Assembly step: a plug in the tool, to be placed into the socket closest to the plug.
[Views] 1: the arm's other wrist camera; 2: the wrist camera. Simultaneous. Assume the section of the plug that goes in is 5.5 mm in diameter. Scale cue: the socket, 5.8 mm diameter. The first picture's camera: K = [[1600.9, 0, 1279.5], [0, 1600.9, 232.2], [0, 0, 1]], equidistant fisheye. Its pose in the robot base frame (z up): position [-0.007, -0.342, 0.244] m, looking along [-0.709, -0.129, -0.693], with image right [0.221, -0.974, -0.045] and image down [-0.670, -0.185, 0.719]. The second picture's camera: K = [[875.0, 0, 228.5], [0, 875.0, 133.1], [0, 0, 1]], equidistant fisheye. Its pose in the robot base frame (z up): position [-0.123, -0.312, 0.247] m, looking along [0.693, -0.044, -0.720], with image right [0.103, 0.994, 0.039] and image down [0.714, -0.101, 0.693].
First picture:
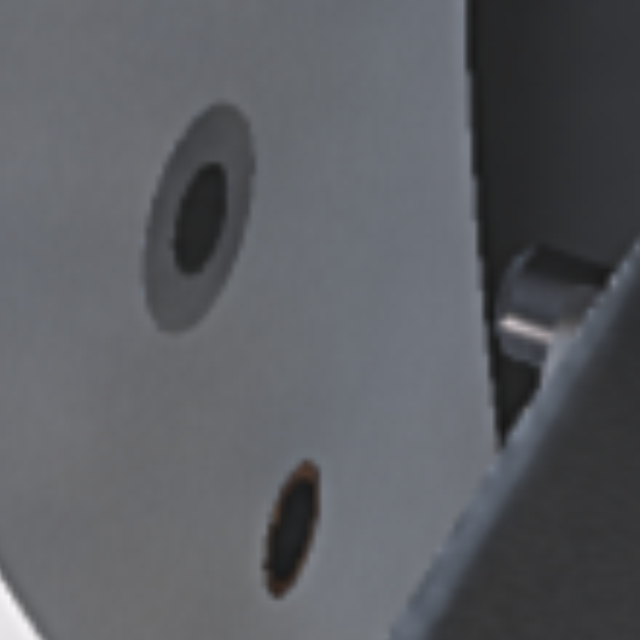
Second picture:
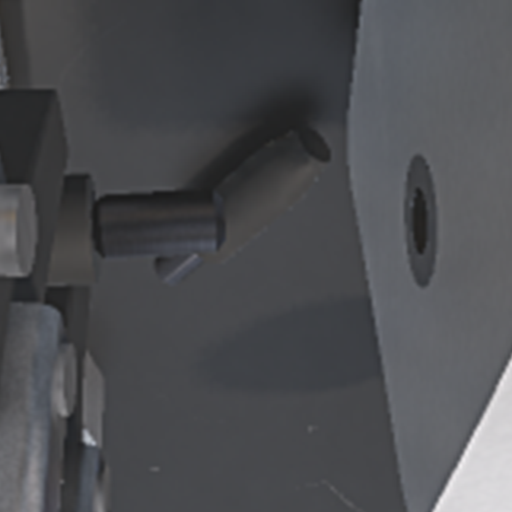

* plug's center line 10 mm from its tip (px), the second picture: (105, 227)
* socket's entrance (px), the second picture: (420, 221)
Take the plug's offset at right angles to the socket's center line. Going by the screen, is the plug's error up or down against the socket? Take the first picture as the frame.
The error is up on the screen.
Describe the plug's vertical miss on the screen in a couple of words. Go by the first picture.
Too far up
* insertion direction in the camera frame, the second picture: [1.00, -0.03, 0.03]
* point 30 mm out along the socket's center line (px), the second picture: (68, 232)
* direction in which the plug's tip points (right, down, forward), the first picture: [-0.94, -0.30, -0.16]
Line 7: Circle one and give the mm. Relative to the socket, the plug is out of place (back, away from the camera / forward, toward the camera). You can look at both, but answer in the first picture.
Back, away from the camera, 0.6 mm
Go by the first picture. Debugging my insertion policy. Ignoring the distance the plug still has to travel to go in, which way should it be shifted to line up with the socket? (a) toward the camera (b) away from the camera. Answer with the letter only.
a
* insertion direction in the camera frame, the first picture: [-0.95, -0.25, -0.20]
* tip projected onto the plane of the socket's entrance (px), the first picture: (209, 204)
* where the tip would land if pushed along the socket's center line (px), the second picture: (418, 211)
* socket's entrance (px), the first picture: (200, 219)
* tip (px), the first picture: (510, 294)
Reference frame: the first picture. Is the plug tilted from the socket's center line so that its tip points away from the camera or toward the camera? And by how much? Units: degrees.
away, 2 degrees
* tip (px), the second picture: (223, 219)
